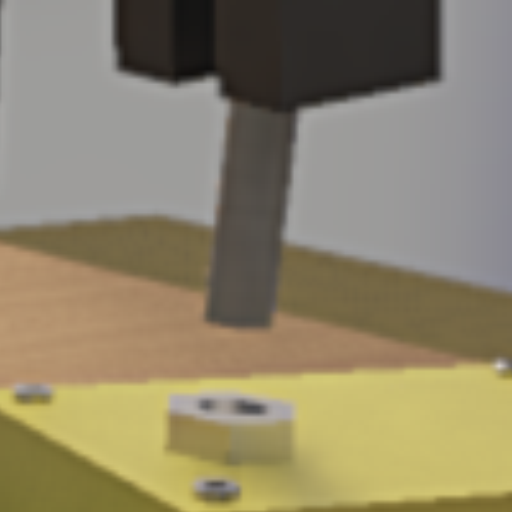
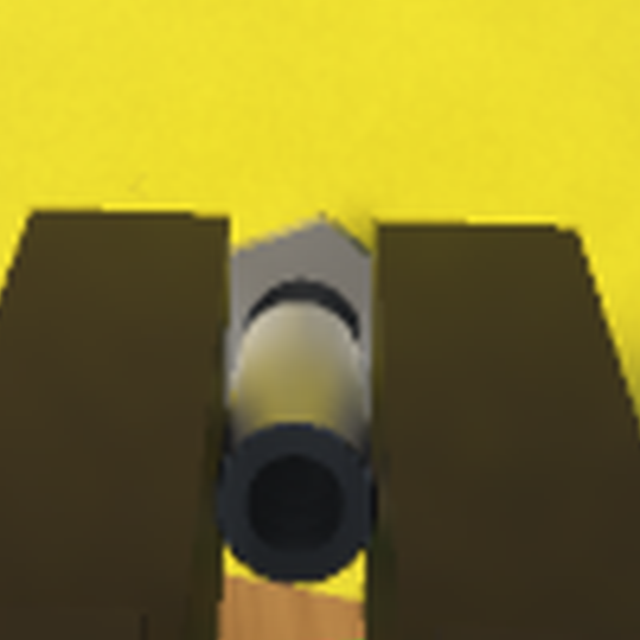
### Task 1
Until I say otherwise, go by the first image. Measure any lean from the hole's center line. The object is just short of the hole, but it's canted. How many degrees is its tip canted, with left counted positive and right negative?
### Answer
+3°
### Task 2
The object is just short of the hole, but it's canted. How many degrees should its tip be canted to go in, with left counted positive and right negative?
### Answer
-3°
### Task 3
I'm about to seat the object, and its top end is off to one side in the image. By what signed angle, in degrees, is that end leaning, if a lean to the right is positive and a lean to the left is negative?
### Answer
3°
